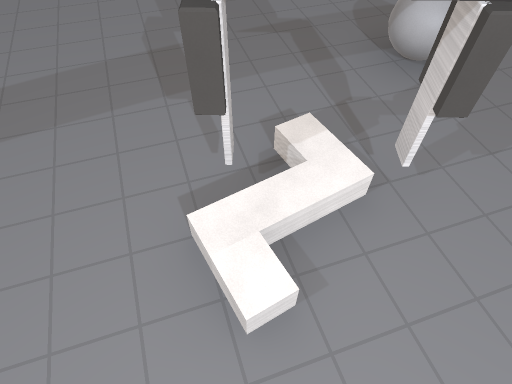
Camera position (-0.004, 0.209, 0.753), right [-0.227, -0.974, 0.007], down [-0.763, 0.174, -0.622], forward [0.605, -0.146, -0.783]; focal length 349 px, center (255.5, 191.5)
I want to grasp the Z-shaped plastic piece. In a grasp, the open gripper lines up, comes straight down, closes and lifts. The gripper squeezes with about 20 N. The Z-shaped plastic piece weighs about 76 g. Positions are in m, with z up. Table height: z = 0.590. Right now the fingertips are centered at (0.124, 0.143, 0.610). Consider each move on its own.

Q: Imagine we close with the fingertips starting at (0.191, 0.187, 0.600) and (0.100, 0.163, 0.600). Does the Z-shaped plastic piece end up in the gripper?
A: No

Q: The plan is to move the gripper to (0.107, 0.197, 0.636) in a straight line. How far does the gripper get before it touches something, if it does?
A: All the way

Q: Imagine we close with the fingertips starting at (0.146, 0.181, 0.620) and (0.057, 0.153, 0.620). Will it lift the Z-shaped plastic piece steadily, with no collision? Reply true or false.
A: false

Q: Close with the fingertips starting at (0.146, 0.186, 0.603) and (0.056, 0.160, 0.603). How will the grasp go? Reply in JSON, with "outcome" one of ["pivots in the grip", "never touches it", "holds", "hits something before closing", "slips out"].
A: {"outcome": "holds"}

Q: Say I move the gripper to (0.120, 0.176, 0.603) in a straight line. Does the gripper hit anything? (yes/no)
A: yes

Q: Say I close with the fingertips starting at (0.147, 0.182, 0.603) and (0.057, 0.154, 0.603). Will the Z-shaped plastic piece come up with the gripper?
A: Yes

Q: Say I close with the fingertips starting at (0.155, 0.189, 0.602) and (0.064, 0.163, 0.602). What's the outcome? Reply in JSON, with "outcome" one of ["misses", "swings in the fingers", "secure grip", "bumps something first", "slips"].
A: {"outcome": "secure grip"}

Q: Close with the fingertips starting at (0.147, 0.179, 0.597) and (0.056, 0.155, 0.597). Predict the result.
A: It's held firmly, and lifts cleanly.

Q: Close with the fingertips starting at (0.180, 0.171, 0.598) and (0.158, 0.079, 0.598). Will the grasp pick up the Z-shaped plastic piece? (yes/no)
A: no

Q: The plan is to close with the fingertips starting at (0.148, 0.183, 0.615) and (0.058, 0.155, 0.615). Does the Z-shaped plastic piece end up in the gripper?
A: No

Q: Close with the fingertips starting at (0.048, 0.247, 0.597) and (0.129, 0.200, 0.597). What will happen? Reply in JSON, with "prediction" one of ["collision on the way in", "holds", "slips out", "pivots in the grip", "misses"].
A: {"prediction": "slips out"}

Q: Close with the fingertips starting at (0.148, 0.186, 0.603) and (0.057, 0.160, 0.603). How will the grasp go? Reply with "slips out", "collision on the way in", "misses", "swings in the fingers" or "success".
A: success

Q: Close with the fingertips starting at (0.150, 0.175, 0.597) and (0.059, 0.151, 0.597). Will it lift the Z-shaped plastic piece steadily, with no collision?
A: Yes.
